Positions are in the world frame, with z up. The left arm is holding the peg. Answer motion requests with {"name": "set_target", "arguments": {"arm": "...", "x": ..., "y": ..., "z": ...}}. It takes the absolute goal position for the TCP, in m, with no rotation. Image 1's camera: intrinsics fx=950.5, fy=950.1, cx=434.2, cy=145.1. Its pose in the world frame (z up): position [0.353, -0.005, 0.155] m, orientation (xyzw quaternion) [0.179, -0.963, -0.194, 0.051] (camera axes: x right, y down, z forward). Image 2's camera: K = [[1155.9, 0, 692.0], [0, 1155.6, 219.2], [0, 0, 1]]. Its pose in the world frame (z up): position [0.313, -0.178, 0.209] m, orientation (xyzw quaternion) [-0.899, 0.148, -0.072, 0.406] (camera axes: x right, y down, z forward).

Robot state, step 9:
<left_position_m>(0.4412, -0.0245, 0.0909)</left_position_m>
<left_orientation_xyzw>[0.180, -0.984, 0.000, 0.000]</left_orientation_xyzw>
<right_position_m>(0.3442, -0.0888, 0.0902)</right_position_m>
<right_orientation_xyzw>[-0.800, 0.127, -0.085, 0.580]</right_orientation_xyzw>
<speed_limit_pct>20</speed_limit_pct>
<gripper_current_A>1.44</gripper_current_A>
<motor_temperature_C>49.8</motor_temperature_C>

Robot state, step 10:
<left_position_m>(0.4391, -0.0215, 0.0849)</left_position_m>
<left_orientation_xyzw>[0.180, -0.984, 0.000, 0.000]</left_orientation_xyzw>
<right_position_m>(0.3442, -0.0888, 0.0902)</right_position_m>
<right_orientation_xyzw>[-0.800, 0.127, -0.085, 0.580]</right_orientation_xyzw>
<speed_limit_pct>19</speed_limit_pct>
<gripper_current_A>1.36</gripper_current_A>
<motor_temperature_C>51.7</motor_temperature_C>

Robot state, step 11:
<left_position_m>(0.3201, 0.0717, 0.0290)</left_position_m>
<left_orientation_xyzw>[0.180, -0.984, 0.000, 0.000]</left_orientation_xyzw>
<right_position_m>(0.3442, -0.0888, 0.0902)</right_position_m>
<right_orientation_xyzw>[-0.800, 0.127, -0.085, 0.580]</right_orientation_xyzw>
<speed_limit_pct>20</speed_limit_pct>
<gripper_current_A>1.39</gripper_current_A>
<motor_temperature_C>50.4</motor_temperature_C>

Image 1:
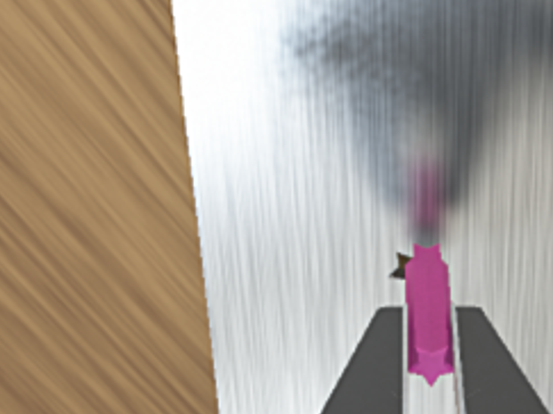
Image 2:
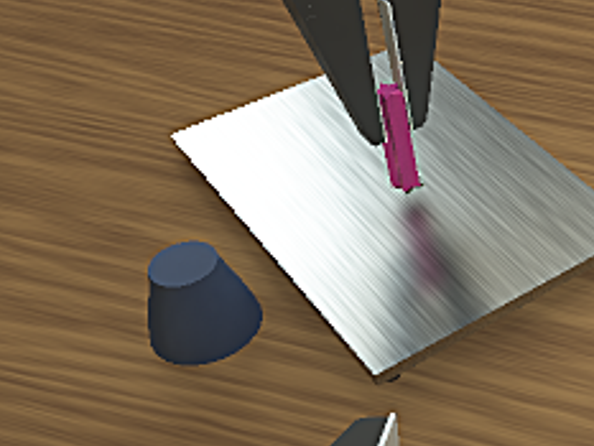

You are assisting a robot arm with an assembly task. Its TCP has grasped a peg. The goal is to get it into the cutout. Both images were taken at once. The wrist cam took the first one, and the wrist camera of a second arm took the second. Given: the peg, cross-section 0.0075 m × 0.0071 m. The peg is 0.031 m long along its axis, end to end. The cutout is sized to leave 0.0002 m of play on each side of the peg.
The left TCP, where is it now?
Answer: (0.3201, 0.0717, 0.0290)
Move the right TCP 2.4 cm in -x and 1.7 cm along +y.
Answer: {"name": "set_target", "arguments": {"arm": "right", "x": 0.3202, "y": -0.0718, "z": 0.0902}}
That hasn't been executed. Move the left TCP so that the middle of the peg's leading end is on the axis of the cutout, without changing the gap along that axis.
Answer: {"name": "set_target", "arguments": {"arm": "left", "x": 0.3208, "y": 0.0769, "z": 0.0290}}
